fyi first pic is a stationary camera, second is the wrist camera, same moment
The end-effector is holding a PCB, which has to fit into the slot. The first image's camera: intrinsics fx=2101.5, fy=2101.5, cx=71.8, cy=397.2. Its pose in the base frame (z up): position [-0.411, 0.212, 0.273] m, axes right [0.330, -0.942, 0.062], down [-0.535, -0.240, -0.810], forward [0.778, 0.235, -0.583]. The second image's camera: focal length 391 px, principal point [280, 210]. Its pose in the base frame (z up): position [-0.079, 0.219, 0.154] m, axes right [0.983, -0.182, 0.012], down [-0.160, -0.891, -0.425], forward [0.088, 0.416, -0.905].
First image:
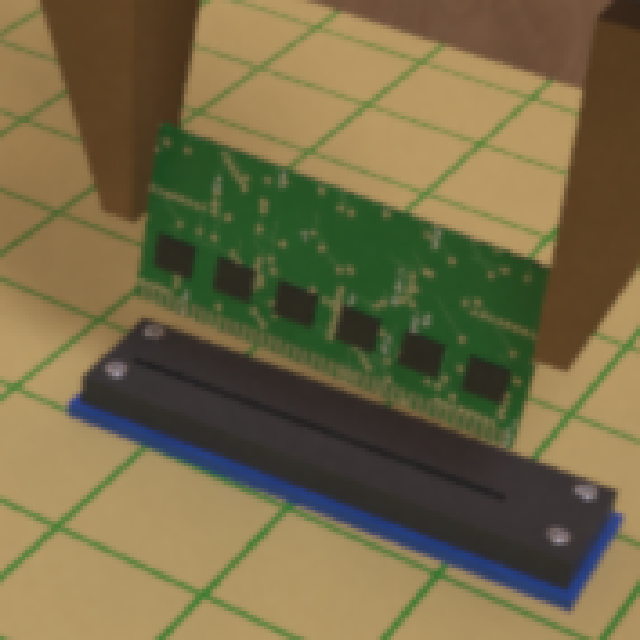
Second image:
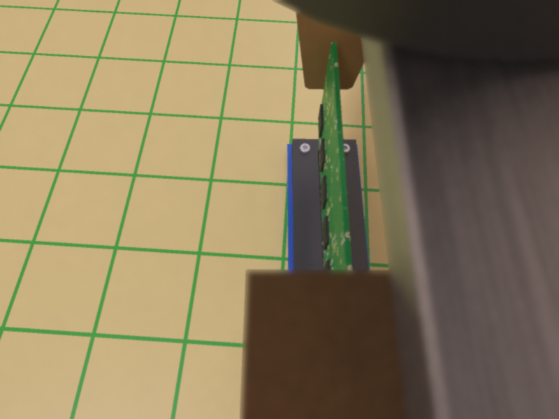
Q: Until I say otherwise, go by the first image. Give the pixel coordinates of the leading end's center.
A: [318, 368]
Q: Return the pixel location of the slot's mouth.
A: [312, 426]
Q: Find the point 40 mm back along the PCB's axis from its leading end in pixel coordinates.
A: [352, 205]
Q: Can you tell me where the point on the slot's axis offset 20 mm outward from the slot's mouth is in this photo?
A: [324, 348]
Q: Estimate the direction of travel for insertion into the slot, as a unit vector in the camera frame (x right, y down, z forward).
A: [-0.06, 0.81, 0.58]
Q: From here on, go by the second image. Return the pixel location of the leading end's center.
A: [324, 227]
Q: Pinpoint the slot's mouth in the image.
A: [324, 243]
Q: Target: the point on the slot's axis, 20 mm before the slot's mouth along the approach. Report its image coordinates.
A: [331, 223]
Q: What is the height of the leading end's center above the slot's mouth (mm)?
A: 16 mm
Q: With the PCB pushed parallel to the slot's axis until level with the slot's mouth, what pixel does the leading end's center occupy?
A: [319, 243]
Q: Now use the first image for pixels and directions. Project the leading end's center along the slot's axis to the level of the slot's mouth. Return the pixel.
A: [308, 431]
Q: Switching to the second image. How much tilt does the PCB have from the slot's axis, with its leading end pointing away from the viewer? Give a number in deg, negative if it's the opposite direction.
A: 3
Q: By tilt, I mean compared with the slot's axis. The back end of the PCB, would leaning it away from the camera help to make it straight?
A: Yes
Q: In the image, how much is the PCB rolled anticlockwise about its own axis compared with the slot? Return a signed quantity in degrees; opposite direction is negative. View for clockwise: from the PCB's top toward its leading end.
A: 0
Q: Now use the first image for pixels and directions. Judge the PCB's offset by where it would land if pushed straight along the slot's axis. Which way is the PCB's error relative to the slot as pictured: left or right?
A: Left
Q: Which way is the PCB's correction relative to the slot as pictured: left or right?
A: Right
